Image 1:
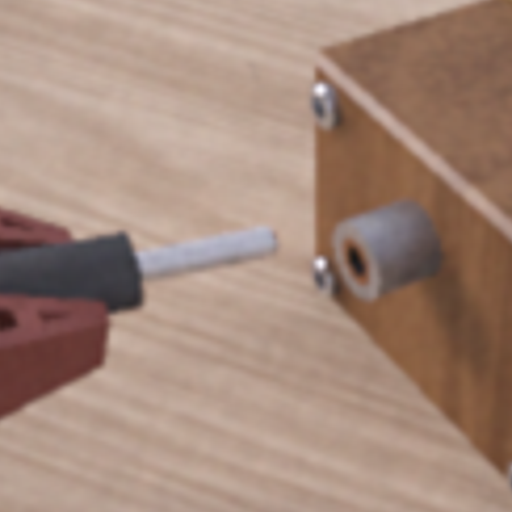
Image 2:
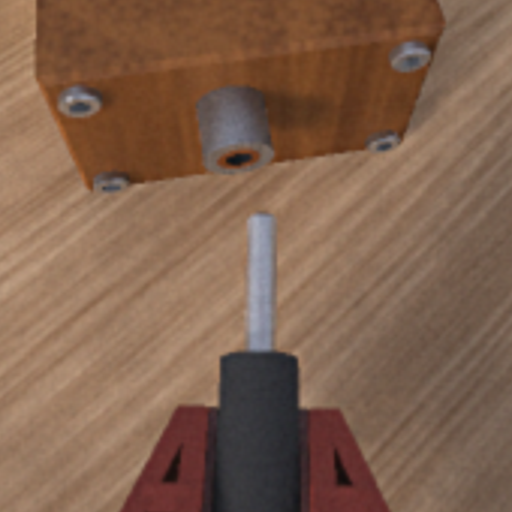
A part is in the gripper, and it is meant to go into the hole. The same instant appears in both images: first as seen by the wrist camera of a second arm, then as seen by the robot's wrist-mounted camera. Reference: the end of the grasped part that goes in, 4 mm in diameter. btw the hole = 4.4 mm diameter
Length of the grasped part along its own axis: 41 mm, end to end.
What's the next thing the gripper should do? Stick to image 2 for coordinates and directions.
Swing the part's back end 10° right and 2° farther from the camera, pivoting on its tip. Shift the part 2.1 mm left and 9.6 mm farther from the camera. Then push it straight in.
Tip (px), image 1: [274, 240]
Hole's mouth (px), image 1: [356, 261]
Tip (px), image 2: [262, 216]
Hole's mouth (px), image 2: [238, 159]
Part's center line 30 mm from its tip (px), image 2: [257, 476]
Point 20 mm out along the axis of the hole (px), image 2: [259, 289]
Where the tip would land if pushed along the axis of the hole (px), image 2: [248, 129]
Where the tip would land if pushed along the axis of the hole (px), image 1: [363, 208]

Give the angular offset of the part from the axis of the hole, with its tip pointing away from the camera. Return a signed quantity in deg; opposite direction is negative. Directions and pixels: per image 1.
-7

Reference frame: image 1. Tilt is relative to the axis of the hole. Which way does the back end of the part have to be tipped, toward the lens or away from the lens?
Toward the lens
